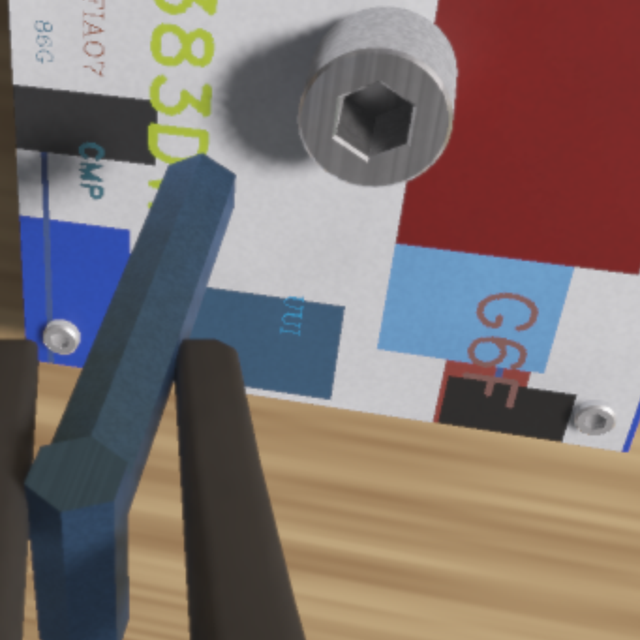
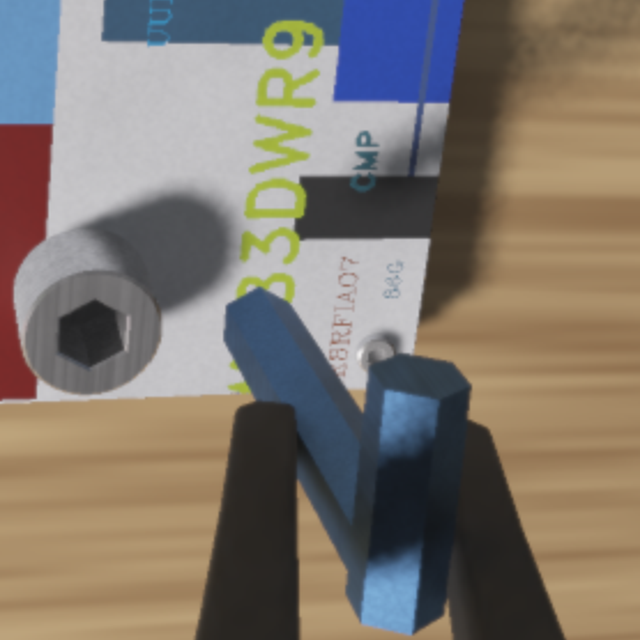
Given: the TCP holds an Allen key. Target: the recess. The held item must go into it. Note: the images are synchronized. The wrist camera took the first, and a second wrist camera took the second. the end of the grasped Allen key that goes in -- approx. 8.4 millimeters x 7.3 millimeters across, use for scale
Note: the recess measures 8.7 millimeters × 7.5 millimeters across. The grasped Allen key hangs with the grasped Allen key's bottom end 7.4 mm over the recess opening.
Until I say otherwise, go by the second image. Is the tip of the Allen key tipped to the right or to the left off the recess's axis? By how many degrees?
3° left

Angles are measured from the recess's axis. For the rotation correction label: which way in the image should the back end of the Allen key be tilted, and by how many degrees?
Left, 3°

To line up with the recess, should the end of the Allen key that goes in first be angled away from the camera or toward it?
toward
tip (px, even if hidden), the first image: (202, 183)
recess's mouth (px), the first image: (373, 122)
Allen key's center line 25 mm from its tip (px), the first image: (144, 334)
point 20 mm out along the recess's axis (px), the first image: (355, 219)
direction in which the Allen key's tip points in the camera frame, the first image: [0.26, -0.68, 0.68]
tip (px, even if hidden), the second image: (255, 319)
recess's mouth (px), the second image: (93, 335)
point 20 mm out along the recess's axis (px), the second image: (117, 434)
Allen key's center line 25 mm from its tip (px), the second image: (321, 429)
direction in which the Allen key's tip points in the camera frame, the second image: [-0.27, -0.24, 0.93]
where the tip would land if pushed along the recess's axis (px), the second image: (241, 287)
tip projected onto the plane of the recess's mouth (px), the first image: (214, 150)
